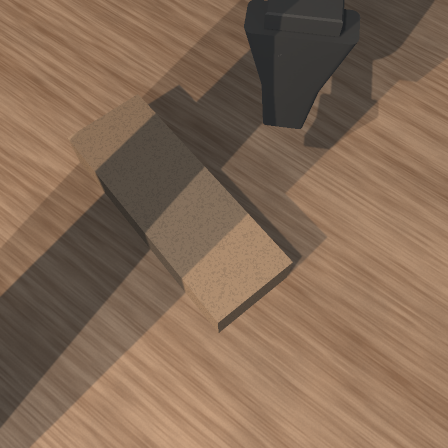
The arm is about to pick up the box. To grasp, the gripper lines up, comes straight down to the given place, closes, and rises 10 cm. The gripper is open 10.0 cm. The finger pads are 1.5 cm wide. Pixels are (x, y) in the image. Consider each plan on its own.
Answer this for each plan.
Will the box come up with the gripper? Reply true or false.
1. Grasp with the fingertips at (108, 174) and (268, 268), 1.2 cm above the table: false
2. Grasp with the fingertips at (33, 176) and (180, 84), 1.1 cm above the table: true
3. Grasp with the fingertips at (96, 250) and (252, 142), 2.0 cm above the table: true
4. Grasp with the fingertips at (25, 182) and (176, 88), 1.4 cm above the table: true
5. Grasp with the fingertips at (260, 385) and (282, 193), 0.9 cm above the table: false
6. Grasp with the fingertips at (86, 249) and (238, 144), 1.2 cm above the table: true
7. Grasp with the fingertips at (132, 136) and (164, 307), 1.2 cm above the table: false
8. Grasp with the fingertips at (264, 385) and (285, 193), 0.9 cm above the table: false
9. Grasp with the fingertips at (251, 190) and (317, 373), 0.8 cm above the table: false
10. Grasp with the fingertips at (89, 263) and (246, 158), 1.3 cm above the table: true
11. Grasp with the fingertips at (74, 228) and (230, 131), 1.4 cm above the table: true
